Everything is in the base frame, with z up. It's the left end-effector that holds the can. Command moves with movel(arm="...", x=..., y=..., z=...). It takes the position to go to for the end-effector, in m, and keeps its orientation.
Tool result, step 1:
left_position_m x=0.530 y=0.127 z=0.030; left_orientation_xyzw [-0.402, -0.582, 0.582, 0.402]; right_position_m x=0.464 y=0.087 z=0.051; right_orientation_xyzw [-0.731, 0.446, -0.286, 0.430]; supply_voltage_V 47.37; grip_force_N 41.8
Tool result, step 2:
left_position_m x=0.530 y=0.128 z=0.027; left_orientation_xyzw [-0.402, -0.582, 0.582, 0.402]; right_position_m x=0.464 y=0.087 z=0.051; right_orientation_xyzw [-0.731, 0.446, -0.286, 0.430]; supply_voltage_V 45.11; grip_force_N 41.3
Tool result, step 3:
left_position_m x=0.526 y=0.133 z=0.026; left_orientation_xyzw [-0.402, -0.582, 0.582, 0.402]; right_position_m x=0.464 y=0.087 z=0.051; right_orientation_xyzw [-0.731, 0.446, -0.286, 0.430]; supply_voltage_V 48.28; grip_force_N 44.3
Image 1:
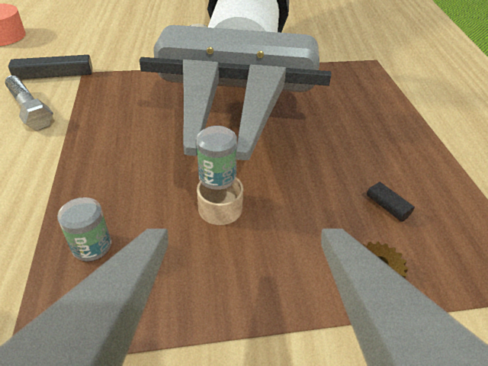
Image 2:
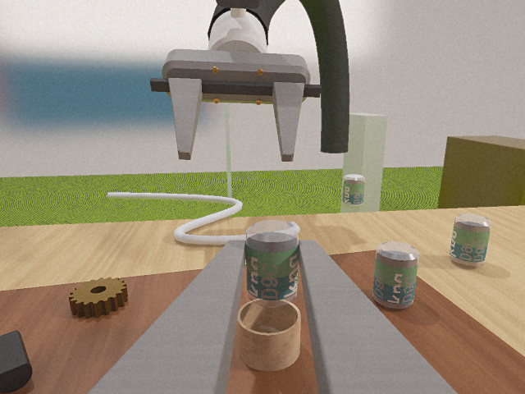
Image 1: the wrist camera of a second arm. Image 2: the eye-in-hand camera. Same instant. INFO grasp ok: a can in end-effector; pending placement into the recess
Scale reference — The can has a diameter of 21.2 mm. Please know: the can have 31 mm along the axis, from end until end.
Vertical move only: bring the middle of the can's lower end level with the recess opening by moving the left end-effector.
movel(arm="left", x=0.526, y=0.133, z=0.018)
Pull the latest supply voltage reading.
48.28 V
